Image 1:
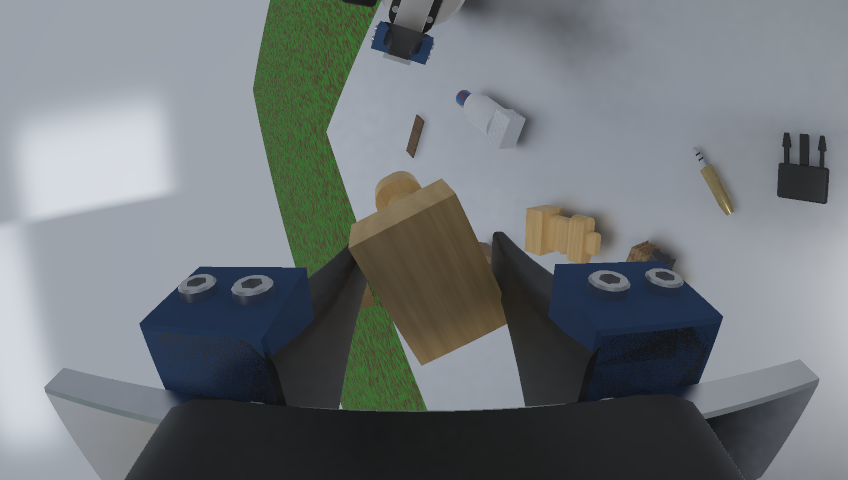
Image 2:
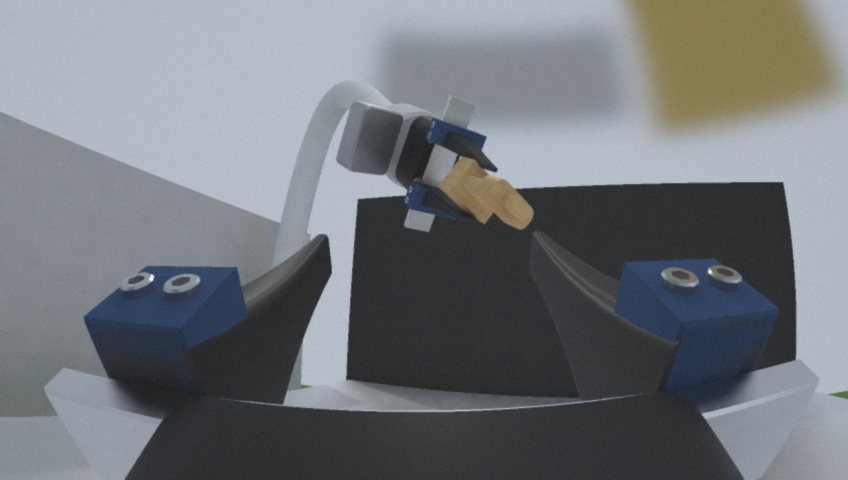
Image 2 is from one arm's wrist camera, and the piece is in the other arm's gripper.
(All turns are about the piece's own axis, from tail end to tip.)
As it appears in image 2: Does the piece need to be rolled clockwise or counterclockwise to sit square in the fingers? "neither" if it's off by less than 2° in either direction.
Counterclockwise
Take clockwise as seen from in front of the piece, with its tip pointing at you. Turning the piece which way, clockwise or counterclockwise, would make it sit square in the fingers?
Counterclockwise
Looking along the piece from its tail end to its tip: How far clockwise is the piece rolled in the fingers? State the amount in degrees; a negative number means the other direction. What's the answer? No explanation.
-25
